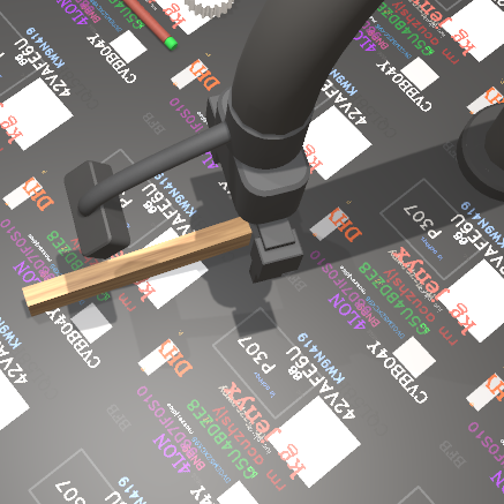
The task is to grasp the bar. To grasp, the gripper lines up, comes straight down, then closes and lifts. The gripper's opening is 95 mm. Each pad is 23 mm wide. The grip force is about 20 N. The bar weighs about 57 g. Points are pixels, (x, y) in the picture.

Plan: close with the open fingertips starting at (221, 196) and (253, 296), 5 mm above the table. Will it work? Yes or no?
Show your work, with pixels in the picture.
Way in: clear.
The fingers overlap it by 23 mm from their tips.
Width at the pads: 16 mm
Once gripped, the pads press on it head-on.
Weight: about 57 g
Center of mass: (138, 265), 90 mm horizontally from the middle of where it's gripped
The pads can hold that.
Answer: Yes
